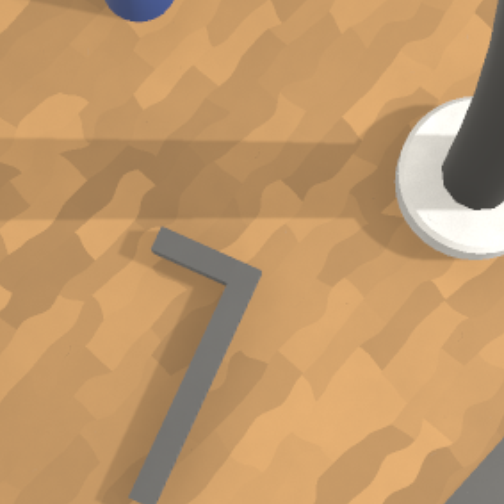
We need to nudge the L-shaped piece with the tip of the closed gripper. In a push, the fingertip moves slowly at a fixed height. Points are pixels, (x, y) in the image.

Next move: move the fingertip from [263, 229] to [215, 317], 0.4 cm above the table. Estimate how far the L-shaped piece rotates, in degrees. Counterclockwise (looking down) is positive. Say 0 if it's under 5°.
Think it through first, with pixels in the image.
In the image, it goes mostly down.
The center of mass is at [196, 351].
The push's line passes through the center of mass.
Pushing down, through the center of mass, slides it with almost no turn.
Answer: 0
